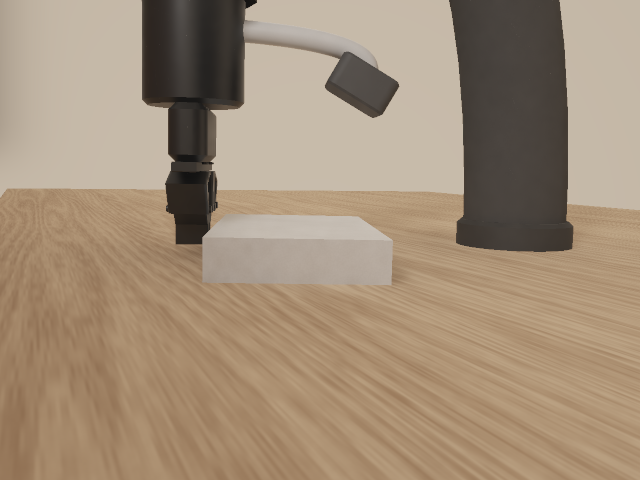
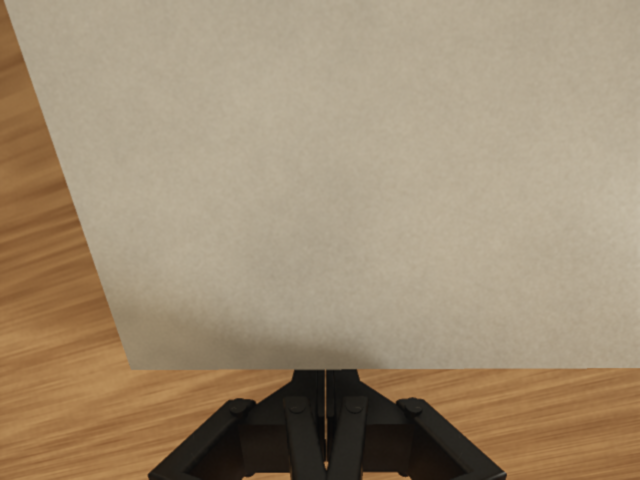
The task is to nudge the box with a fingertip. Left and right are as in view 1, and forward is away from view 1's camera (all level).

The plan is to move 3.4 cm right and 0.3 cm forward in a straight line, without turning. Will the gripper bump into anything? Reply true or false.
true
